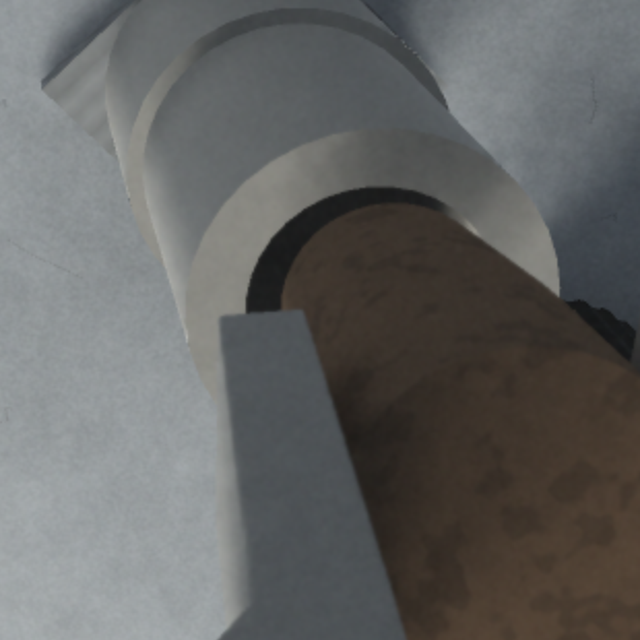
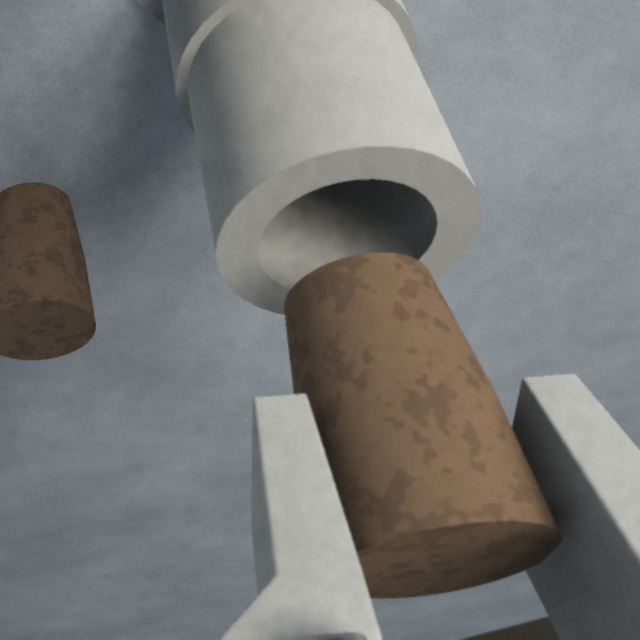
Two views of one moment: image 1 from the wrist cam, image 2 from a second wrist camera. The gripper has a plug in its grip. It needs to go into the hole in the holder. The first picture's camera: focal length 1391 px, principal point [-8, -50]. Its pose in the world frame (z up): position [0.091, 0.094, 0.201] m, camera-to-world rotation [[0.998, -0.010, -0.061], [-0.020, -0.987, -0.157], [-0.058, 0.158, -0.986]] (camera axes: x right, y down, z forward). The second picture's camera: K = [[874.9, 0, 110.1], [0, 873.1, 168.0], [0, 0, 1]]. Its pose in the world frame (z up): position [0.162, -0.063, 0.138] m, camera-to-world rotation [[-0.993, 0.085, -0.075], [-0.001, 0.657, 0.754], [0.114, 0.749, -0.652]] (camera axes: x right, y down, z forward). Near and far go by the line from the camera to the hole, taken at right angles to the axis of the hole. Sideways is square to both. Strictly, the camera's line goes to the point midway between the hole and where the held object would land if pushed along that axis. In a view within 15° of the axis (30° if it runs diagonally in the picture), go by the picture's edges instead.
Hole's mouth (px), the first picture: [372, 305]
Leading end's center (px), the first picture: [390, 306]
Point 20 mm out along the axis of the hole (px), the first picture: [437, 416]
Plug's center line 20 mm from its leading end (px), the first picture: [455, 412]
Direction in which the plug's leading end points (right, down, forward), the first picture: [0.03, -0.16, 0.99]
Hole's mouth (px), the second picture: [346, 240]
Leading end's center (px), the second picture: [356, 295]
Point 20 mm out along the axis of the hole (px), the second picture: [384, 363]
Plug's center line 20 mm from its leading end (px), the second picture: [400, 432]
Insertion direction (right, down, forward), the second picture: [-0.05, -0.71, 0.71]
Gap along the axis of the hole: 7 mm
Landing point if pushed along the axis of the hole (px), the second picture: [344, 256]
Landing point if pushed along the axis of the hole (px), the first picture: [369, 273]

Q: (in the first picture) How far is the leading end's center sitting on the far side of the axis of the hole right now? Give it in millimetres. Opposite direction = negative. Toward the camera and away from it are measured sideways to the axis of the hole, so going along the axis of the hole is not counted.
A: -3

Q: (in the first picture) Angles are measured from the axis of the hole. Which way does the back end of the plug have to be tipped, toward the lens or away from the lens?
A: Away from the lens

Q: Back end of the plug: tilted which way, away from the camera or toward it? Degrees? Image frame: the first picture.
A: Toward the camera, 4°

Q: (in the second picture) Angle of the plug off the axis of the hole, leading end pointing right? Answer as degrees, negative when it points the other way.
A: -1
